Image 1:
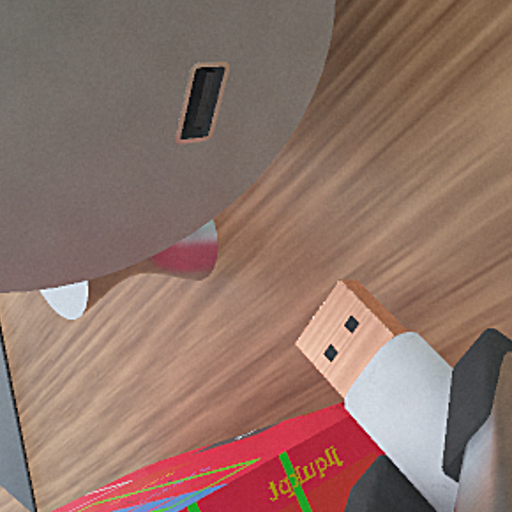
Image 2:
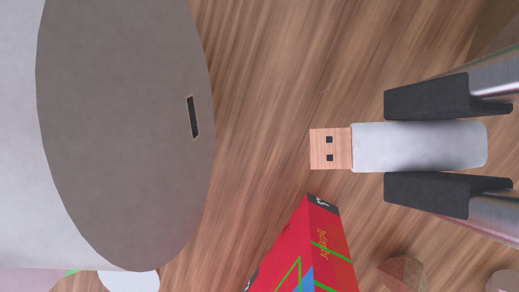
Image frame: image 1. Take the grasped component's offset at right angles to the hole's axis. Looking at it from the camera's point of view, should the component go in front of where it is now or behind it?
front
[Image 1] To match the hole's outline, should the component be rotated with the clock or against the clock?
against
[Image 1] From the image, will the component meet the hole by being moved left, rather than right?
No
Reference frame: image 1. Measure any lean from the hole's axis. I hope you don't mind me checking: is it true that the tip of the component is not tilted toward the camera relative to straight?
Yes
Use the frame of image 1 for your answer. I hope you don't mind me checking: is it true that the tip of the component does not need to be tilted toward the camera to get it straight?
No
